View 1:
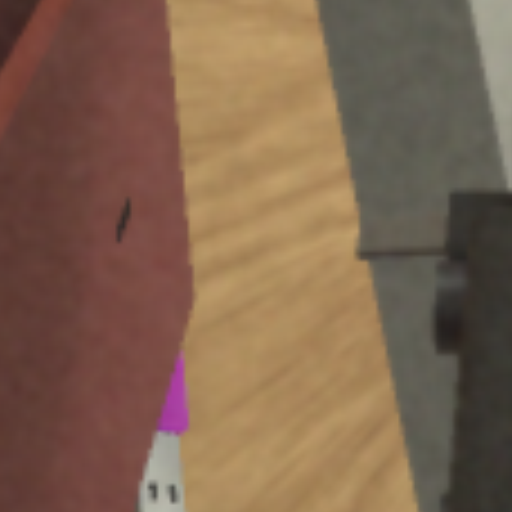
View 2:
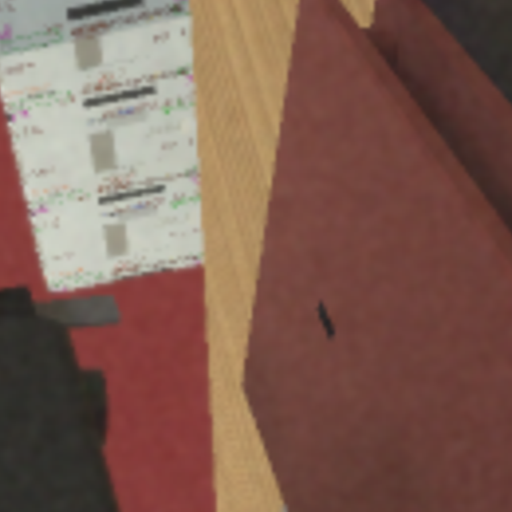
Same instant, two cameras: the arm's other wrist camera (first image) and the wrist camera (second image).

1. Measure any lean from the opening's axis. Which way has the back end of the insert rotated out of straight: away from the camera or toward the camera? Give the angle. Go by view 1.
Toward the camera, 5.1°
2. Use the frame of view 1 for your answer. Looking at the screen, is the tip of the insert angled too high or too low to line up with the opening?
Too low
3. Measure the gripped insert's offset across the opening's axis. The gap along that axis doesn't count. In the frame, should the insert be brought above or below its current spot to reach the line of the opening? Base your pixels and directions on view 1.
Above
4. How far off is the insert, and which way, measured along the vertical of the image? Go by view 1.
1.2 mm toward the bottom
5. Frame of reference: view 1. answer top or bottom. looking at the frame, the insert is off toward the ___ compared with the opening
bottom
